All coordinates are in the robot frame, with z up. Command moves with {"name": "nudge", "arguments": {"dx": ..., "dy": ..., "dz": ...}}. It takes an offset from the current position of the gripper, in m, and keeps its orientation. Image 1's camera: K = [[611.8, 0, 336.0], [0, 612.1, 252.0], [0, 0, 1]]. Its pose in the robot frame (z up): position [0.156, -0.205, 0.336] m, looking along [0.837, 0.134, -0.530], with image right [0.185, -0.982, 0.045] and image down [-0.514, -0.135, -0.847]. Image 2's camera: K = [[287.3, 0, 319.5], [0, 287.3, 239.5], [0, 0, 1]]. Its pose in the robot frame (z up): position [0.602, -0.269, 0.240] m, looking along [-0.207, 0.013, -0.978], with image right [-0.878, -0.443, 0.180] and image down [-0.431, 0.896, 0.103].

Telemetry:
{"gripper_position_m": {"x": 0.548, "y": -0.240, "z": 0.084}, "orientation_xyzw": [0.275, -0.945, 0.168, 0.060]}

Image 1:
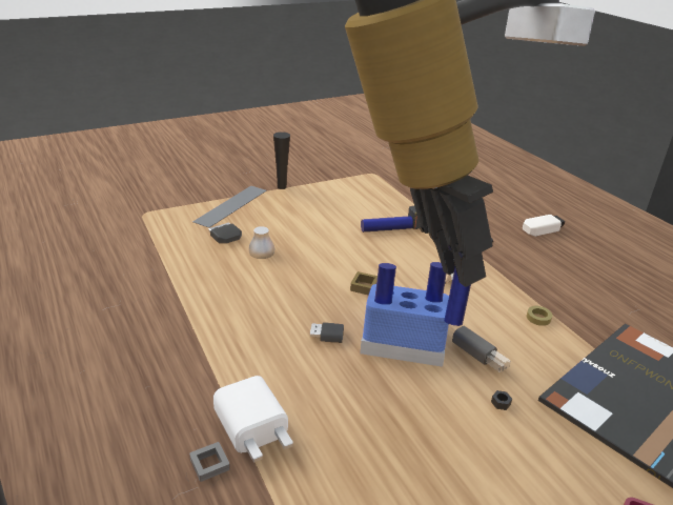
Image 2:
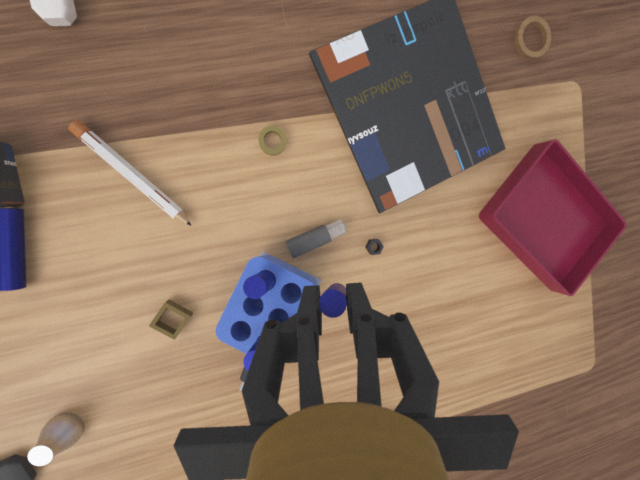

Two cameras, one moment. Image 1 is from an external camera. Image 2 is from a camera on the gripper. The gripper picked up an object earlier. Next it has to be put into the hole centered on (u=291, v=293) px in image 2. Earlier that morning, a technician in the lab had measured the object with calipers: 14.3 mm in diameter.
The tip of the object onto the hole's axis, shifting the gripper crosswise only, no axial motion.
{"name": "nudge", "arguments": {"dx": 0.028, "dy": 0.015, "dz": -0.007}}
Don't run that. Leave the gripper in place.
{"name": "nudge", "arguments": {"dx": 0.000, "dy": 0.000, "dz": 0.000}}
